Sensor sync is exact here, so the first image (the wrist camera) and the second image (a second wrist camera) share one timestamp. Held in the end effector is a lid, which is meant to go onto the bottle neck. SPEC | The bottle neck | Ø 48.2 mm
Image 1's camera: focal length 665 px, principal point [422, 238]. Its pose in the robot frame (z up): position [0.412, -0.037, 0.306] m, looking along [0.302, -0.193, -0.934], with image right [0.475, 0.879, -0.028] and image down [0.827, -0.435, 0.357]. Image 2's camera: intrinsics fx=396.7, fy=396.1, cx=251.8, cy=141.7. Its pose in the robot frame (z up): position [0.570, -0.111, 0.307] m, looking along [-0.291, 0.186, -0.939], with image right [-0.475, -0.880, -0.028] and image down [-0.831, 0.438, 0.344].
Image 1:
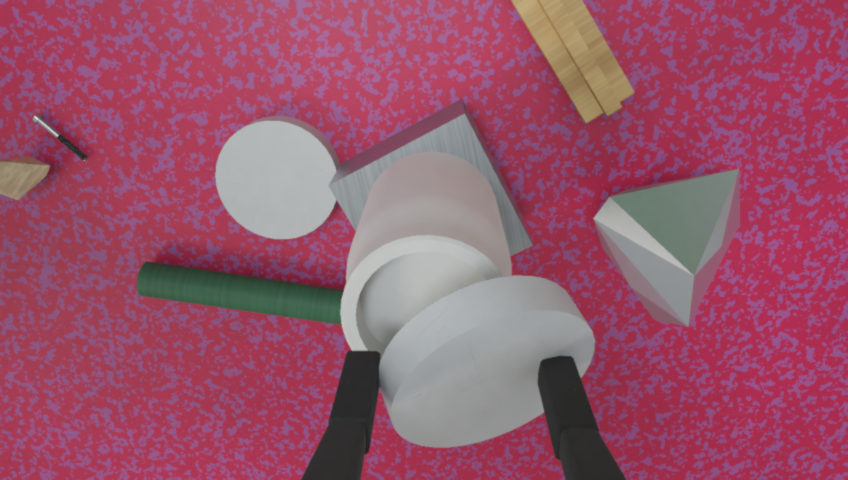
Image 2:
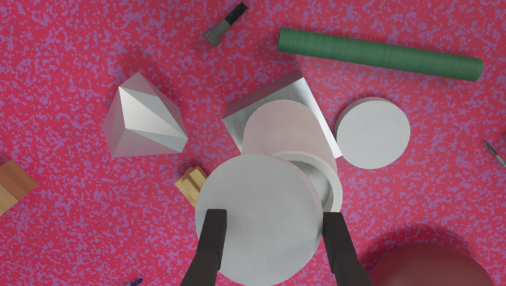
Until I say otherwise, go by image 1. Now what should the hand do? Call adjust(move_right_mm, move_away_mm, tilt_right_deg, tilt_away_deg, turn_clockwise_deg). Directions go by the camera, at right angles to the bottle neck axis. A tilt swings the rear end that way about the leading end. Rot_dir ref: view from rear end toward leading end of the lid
adjust(-13.3, -0.7, -19, -25, 0)
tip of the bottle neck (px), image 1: [426, 317]
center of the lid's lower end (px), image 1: [478, 349]
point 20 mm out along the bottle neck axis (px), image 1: [425, 355]
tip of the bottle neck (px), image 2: [290, 199]
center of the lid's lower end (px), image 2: [262, 216]
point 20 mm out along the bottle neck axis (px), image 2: [294, 222]
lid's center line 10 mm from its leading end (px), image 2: [253, 219]
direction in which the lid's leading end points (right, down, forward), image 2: [0.37, 0.07, 0.93]
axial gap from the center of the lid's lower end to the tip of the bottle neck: 16 mm
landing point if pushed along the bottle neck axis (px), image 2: [262, 198]
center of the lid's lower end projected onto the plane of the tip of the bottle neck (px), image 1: [475, 319]
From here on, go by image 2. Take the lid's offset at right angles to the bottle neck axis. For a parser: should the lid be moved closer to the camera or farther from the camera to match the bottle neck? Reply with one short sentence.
It should be moved farther from the camera.
